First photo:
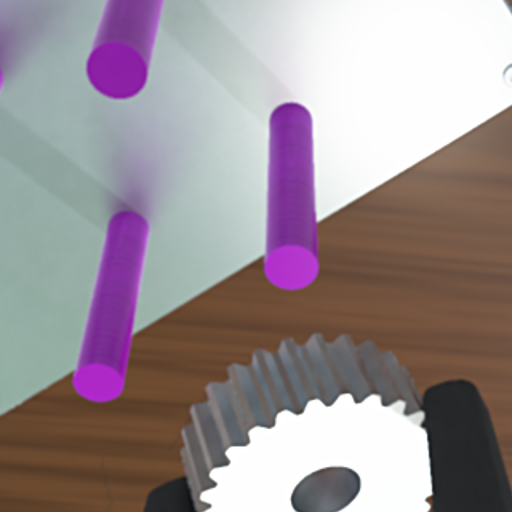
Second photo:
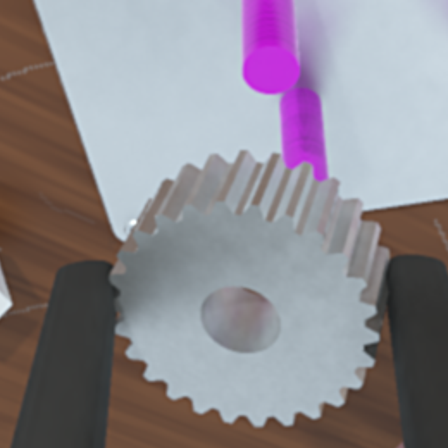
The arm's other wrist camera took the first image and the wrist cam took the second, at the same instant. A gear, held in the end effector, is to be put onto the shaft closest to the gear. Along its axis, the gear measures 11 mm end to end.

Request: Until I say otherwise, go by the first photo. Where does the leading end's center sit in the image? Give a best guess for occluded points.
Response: [300, 428]

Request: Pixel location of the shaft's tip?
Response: [291, 267]

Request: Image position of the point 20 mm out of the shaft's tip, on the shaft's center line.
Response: [291, 347]

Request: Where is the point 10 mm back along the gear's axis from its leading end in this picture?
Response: [322, 483]

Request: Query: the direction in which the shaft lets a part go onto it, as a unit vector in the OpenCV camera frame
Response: [-0.02, -0.65, 0.76]

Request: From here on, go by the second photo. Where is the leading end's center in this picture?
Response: [261, 263]

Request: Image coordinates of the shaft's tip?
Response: [270, 70]

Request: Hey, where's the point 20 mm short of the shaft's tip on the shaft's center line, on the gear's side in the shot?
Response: [274, 155]

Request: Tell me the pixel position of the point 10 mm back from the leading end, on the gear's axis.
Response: [243, 312]

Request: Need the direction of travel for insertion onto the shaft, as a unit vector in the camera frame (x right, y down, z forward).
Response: [-0.02, -0.64, 0.77]

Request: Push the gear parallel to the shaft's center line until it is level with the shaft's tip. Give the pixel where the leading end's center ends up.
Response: [256, 79]

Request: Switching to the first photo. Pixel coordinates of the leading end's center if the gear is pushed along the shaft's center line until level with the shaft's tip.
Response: [298, 255]

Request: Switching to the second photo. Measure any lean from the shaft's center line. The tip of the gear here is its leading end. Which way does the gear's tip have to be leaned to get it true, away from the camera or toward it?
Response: Toward

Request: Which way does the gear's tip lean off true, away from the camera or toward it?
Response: Away

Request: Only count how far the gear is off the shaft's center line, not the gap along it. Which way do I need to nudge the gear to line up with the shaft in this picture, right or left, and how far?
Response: Right, 2.1 mm

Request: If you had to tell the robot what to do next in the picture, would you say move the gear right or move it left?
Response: I'd say move it right.

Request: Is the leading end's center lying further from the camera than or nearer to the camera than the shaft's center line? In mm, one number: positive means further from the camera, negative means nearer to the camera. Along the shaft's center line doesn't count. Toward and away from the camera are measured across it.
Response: 1.5

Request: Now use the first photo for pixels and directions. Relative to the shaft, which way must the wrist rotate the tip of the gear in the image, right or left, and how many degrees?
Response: Right, 15 degrees

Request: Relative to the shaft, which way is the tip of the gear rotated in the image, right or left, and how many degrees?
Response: Left, 15 degrees

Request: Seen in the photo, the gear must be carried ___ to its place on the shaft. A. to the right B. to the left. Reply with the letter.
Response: B

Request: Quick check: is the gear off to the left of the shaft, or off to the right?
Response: It's off to the right.
